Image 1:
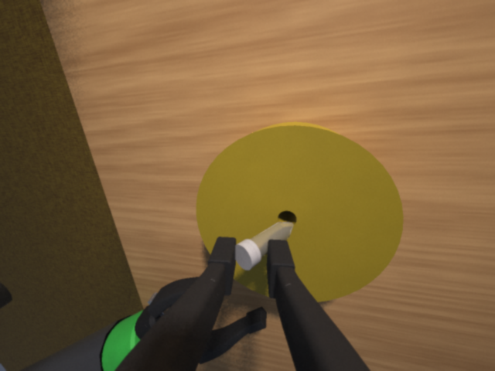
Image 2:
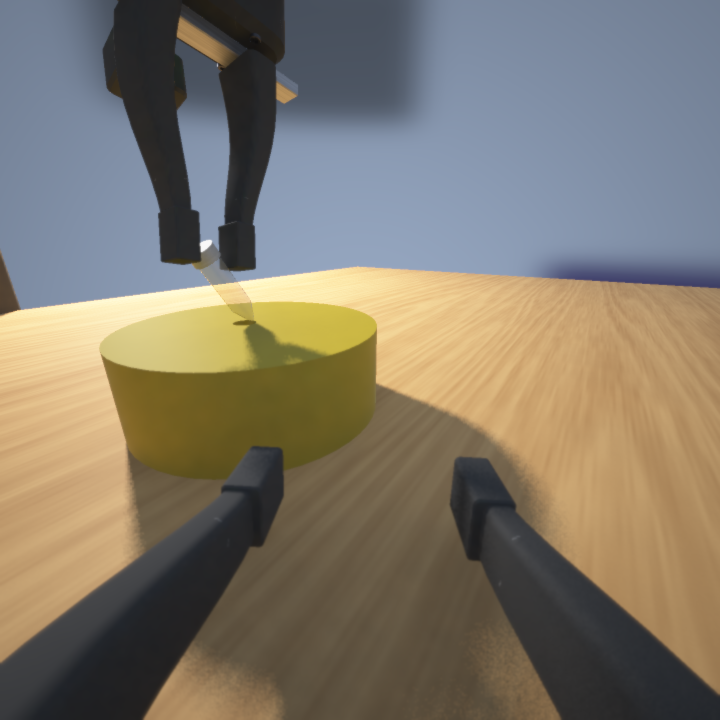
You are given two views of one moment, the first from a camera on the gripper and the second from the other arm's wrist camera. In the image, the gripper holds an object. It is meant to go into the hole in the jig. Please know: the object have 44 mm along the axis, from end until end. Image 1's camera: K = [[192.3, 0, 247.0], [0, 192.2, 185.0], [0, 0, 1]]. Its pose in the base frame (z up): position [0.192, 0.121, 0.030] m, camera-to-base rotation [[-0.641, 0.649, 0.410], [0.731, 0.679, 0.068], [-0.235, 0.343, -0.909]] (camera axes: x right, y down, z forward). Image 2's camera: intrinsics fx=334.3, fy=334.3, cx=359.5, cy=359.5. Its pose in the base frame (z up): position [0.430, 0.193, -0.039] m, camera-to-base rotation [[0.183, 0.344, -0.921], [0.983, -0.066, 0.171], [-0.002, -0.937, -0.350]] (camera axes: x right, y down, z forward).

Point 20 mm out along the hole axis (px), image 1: (285, 236)
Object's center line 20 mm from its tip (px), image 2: (230, 290)
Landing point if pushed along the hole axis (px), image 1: (291, 223)
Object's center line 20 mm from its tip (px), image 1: (272, 237)

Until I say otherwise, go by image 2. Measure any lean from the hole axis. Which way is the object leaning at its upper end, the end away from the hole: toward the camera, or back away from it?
Toward the camera

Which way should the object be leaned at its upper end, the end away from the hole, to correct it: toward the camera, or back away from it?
Back away from it
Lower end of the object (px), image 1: (291, 224)
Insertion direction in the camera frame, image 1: [0.23, -0.34, 0.91]
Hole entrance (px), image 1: (287, 219)

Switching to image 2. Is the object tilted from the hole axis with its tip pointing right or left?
Right

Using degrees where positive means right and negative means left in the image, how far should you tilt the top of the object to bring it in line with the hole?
27°
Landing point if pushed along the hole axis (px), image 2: (252, 322)
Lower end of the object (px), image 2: (252, 319)
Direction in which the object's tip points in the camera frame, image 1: [0.71, -0.24, 0.66]
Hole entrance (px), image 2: (244, 322)
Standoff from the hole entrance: 0.002 m

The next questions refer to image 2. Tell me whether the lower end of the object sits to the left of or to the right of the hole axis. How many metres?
0.004 m right

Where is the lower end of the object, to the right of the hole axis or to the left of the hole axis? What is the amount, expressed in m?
0.004 m right
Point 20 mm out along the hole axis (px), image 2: (239, 285)
